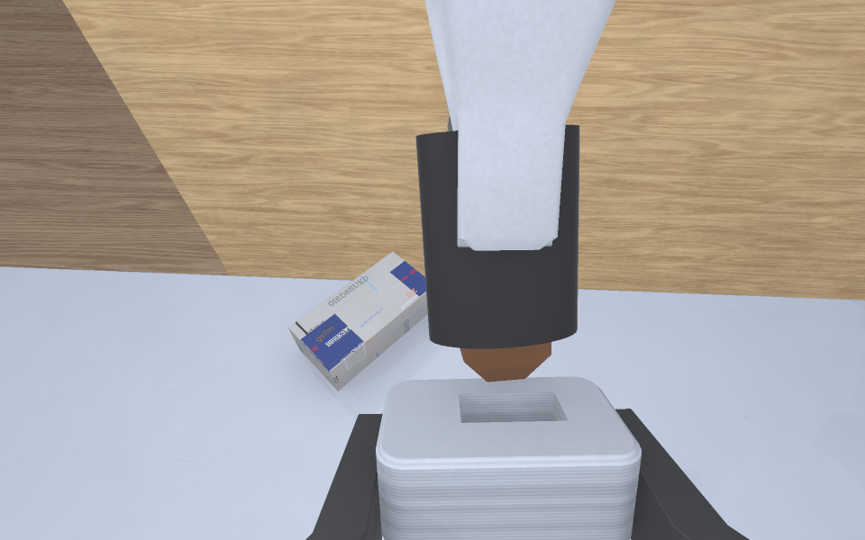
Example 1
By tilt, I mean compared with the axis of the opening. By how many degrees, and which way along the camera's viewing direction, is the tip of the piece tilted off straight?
2.7° toward the camera
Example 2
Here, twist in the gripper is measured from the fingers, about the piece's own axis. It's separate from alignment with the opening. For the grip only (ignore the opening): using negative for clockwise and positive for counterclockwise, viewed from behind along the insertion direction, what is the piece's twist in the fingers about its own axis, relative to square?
3.7°
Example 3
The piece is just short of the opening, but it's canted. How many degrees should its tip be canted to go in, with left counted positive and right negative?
+2.5°
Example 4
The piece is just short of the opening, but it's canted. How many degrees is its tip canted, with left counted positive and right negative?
-2.5°
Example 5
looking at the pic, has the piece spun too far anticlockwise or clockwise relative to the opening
anticlockwise
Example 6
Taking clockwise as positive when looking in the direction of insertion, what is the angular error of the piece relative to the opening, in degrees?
-3.6°
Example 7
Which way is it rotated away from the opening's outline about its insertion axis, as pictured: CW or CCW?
CCW
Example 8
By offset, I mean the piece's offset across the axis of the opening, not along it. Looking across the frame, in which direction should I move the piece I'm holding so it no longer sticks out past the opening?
To the right.
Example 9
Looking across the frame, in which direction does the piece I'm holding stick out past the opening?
To the left.
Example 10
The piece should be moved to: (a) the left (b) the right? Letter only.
b
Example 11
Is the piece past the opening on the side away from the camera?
Yes
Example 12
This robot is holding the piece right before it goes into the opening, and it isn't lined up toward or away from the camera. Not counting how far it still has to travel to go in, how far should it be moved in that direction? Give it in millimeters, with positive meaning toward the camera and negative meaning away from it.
+6.8 mm
